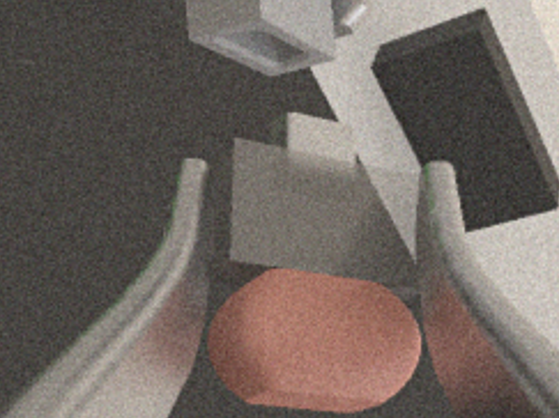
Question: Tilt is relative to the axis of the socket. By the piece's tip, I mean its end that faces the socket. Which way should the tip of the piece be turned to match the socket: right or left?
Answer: Left
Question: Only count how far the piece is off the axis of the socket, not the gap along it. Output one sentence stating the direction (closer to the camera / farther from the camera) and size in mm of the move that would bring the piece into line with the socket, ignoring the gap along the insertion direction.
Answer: Move it 28.8 mm closer to the camera.
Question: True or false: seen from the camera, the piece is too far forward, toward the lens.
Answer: False
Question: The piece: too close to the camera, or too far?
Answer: Too far
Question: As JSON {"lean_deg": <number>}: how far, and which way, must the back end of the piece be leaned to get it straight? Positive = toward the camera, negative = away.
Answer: {"lean_deg": -10}
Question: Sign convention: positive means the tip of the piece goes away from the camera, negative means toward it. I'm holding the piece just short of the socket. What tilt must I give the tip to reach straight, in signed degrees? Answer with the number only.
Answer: -10
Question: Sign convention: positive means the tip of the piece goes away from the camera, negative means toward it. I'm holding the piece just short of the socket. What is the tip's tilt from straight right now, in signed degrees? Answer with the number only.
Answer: 10
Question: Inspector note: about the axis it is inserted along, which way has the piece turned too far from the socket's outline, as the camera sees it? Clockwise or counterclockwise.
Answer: counterclockwise
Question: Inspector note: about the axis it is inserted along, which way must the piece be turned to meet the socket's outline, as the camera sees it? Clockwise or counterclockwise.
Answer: clockwise
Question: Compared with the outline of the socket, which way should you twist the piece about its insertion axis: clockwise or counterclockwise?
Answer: Twist it clockwise.
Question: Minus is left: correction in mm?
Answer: -5.2 mm
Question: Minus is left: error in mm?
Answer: 5.2 mm
